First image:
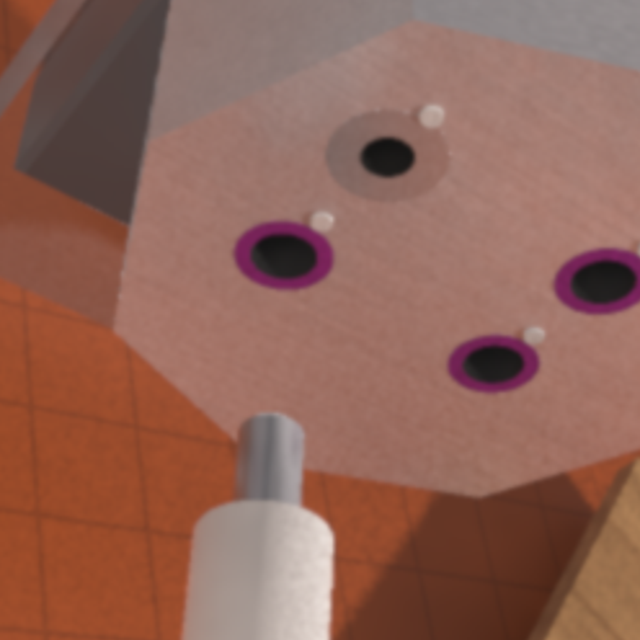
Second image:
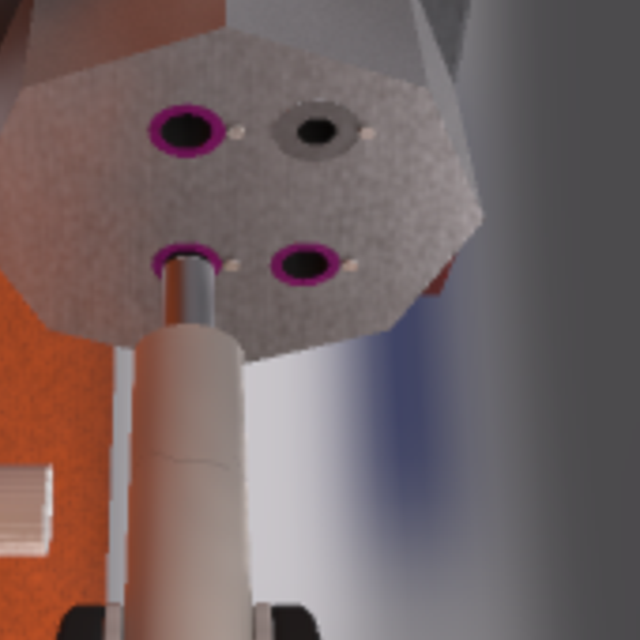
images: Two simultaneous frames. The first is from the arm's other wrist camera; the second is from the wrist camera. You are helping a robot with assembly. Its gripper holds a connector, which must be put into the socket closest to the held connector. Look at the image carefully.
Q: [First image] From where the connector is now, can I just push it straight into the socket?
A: Yes. It's lined up and straight, so slide it straight in.
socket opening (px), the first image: (284, 256)
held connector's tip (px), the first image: (271, 426)
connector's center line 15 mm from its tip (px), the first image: (260, 582)
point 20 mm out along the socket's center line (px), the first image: (271, 432)
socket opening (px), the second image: (186, 131)
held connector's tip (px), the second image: (188, 266)
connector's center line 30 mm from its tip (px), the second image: (188, 544)
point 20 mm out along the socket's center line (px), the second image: (186, 270)
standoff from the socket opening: 19.6 mm
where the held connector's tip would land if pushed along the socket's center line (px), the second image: (188, 130)
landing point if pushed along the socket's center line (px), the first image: (283, 254)
